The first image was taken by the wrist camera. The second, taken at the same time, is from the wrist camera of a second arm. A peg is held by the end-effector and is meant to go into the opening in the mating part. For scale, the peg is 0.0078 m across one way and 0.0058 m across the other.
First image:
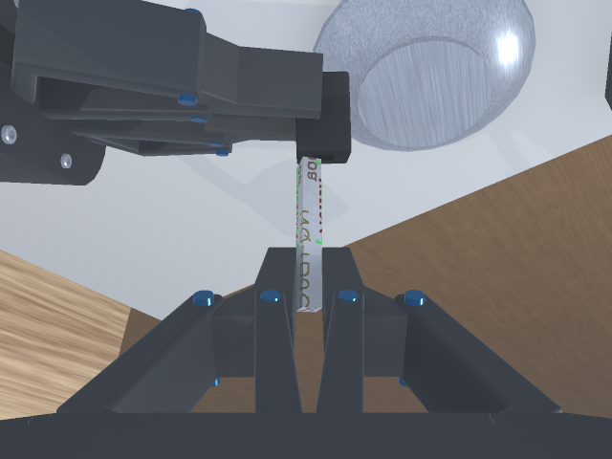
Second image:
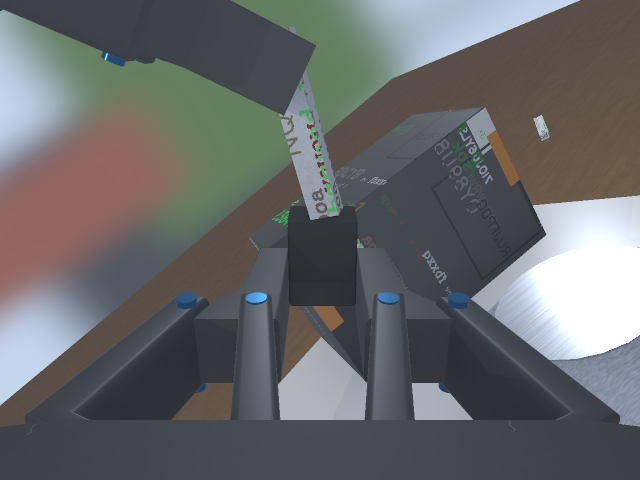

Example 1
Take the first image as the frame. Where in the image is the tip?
[308, 163]
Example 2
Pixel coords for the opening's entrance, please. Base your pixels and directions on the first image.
[322, 157]
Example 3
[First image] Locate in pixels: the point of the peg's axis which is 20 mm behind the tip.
[308, 223]
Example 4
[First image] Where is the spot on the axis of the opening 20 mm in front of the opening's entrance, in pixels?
[324, 221]
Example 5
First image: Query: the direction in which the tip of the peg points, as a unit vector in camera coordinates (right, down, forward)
[0.00, -0.94, 0.33]
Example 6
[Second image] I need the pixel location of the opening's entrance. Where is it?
[322, 214]
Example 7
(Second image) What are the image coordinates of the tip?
[326, 213]
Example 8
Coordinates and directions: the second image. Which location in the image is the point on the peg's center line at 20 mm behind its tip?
[306, 140]
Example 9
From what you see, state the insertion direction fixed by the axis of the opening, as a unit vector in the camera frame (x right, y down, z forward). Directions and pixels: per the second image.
[0.00, 0.94, 0.33]
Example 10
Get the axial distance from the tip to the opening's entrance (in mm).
1.4
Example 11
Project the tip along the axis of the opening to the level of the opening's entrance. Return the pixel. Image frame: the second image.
[326, 218]
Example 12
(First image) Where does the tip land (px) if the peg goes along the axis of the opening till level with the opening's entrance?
[308, 158]
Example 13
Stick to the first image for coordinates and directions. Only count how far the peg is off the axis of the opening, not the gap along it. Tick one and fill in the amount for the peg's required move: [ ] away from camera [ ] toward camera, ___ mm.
Toward camera, 1.0 mm
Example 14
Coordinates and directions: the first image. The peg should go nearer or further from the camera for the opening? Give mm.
Nearer, 1.0 mm.
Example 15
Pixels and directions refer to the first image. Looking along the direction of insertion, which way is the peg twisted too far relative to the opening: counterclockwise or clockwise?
clockwise
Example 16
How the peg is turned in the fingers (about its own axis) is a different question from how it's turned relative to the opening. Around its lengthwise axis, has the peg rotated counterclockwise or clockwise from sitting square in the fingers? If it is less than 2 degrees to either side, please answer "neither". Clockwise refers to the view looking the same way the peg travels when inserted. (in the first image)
Clockwise
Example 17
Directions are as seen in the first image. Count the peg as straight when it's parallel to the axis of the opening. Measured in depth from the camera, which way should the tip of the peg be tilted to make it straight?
Toward the camera
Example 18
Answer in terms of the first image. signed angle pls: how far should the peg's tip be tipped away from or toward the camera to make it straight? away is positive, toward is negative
-15°
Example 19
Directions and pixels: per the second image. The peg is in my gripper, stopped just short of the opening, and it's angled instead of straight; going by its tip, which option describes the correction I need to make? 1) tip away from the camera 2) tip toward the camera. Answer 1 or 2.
2
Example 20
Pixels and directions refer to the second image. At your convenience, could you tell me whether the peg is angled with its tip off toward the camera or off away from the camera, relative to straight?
Away
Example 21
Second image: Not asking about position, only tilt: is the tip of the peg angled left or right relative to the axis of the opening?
Right
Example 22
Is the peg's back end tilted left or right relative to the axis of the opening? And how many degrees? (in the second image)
15 degrees left
